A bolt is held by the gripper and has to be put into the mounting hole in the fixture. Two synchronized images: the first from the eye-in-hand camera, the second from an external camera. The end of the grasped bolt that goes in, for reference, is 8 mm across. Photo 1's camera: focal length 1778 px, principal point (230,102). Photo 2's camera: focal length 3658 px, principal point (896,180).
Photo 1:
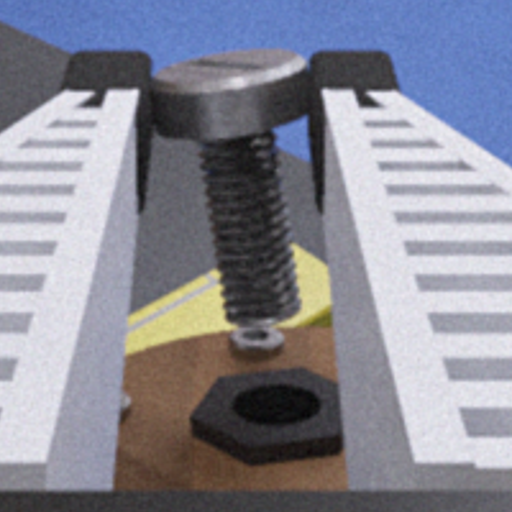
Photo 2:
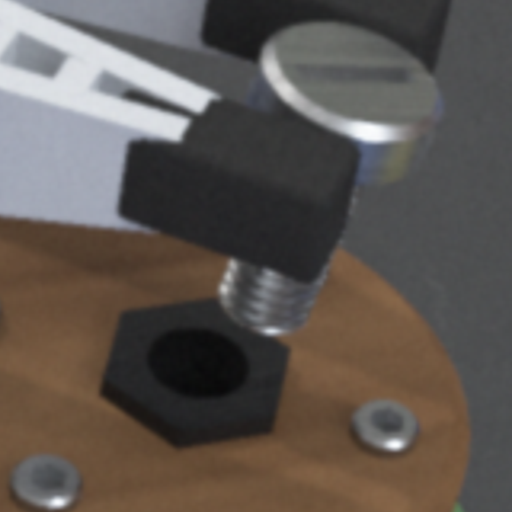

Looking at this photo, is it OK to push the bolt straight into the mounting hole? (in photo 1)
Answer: Not yet. Tilt the bolt's rear end 7° right and 5° toward the camera, pivoting on its leading end. Move the bolt 1.1 mm right and 4.0 mm toward the camera. Then slide it straight in.
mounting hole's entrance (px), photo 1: (276,404)
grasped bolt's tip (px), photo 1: (263,314)
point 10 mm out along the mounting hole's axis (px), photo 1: (274,309)
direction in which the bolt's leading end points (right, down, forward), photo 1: [0.15, 0.97, 0.21]
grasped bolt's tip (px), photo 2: (262,306)
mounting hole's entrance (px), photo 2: (198,362)
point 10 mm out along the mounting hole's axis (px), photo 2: (217,277)
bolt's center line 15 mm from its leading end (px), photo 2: (317,169)
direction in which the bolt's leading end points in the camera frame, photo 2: [-0.39, 0.77, 0.51]
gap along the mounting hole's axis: 7.7 mm
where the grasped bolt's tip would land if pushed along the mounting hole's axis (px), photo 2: (247,371)
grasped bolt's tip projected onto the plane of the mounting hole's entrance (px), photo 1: (265,385)
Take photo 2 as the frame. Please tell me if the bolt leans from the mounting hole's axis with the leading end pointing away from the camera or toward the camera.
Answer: toward
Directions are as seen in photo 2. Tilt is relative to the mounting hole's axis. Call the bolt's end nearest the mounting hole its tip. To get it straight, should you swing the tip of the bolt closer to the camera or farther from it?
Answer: farther
